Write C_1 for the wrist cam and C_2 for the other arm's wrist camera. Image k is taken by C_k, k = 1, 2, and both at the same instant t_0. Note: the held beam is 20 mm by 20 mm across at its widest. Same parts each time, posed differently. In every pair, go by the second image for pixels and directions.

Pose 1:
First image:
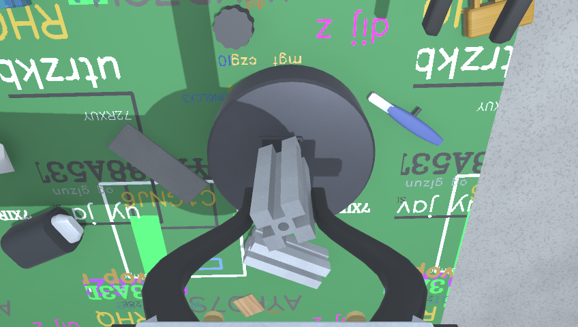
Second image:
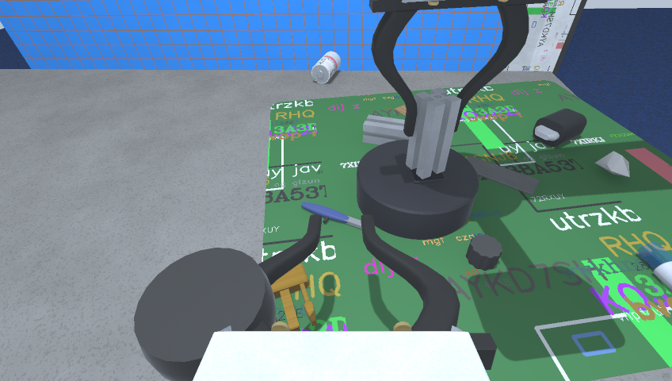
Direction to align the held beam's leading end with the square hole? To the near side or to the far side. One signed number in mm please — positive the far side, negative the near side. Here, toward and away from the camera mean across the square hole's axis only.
2.7

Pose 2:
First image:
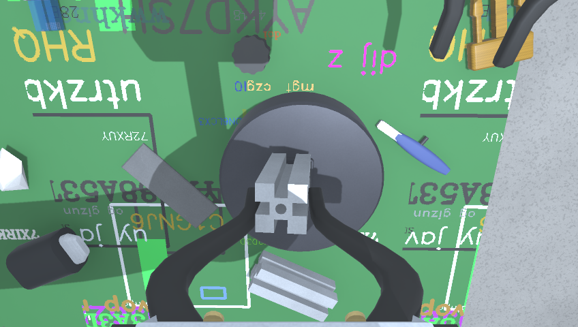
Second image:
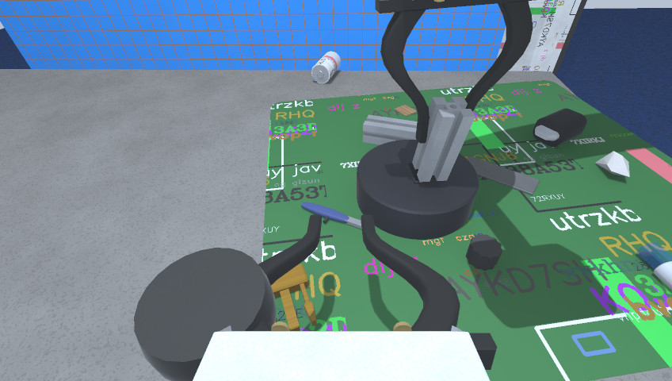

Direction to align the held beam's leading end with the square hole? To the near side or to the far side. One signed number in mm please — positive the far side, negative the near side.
5.4

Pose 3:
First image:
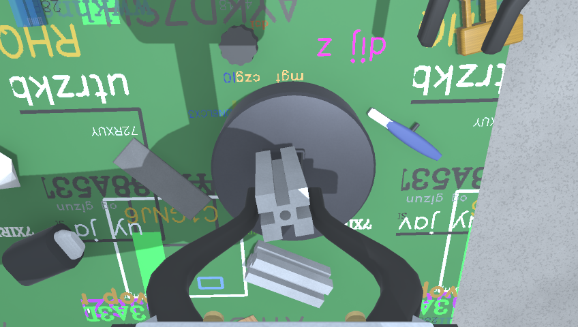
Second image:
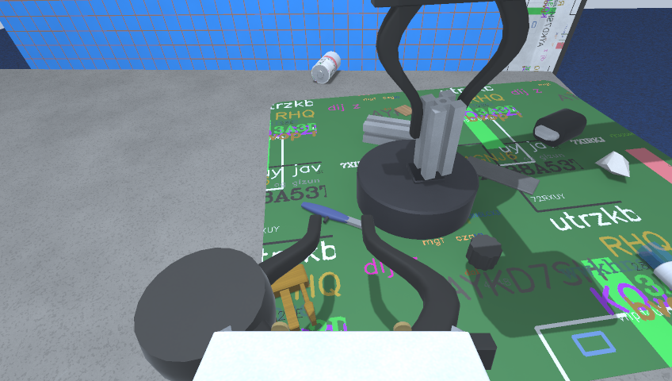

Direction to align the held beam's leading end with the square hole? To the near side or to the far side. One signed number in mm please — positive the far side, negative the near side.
3.0
